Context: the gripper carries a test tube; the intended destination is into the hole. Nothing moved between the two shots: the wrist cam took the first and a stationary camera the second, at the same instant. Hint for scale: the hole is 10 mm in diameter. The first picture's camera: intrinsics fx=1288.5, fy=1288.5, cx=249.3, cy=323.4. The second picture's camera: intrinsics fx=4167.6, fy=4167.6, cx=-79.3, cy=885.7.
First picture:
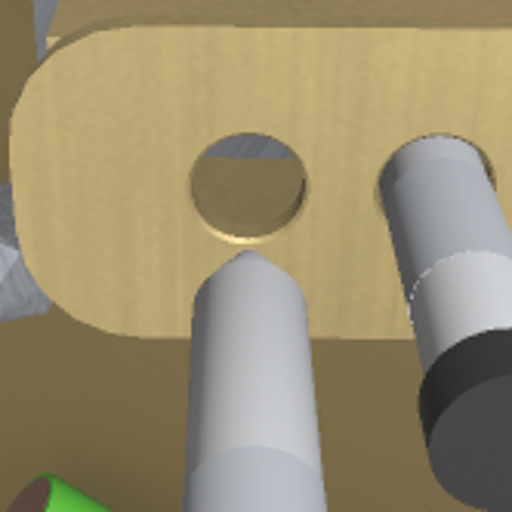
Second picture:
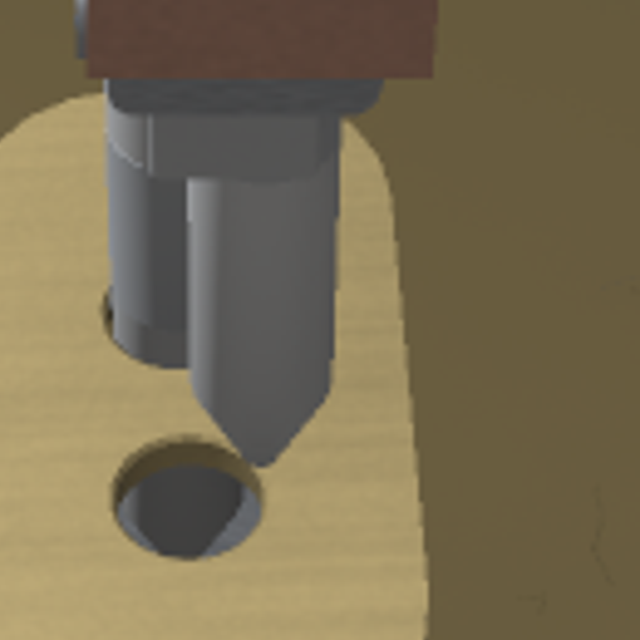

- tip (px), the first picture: (248, 261)
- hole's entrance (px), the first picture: (248, 189)
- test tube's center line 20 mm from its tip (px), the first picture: (251, 396)
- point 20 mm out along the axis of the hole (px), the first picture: (253, 310)
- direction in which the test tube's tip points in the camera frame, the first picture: [-0.01, -0.53, 0.85]
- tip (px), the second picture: (260, 453)
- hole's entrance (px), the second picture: (189, 496)
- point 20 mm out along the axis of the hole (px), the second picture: (187, 302)
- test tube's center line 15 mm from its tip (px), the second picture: (262, 307)
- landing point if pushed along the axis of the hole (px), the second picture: (259, 492)
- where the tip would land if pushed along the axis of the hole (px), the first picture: (247, 237)

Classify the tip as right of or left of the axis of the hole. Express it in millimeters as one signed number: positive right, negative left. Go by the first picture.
-0.2

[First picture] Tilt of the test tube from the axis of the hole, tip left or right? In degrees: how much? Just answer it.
0°

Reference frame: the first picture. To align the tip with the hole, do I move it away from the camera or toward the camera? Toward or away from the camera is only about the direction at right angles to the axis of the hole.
toward

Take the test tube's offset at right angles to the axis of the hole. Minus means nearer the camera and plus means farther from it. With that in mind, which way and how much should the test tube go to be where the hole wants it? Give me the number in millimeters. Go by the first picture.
-4.7 mm
